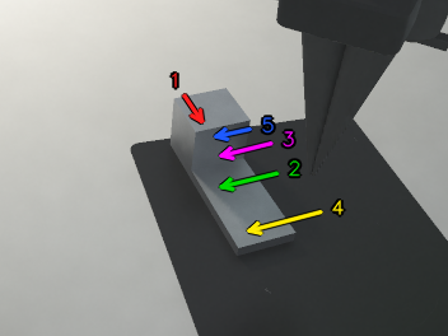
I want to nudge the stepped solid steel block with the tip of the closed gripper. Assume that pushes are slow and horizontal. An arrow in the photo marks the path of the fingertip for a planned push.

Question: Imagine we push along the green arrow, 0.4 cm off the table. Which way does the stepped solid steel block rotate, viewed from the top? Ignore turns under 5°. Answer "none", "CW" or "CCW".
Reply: CW
